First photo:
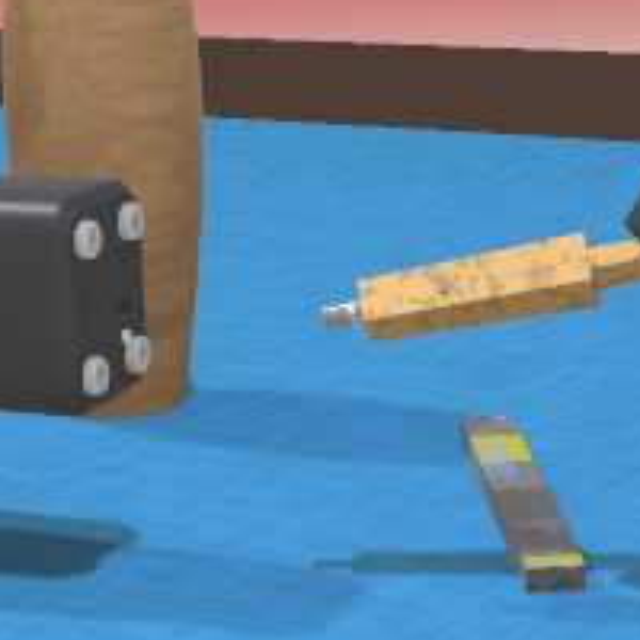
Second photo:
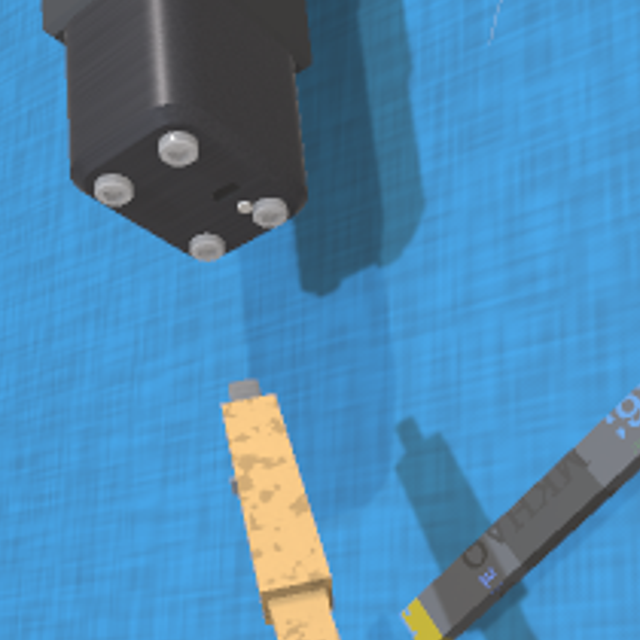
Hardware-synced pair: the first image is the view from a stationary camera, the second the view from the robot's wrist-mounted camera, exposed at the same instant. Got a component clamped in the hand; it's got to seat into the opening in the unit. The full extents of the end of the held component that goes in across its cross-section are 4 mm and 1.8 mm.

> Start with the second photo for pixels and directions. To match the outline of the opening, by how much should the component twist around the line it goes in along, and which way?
Anticlockwise, 37°.
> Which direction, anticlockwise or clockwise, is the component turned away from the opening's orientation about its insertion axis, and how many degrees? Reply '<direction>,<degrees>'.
clockwise,37
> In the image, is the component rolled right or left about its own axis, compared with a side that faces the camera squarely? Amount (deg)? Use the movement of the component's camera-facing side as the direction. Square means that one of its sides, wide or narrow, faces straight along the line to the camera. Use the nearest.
Hard to tell from this view: probably between 30° left and 8° right. I'd look again from closer, or from another side.
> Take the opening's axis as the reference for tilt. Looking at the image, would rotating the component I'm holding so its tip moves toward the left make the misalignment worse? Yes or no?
Yes
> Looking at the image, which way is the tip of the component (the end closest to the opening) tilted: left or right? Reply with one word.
left
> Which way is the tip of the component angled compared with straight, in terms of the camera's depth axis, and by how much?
Away from the camera, 19°
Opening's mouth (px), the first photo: [123, 307]
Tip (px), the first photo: [324, 319]
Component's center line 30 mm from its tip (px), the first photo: [555, 276]
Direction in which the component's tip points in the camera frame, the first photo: [-0.96, 0.20, 0.20]
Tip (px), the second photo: [243, 385]
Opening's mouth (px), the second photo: [226, 192]
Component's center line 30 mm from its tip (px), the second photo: [289, 568]
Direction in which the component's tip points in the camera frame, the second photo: [-0.23, -0.80, 0.56]
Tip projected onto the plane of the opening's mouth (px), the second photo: [226, 192]
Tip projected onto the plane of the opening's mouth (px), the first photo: [124, 307]
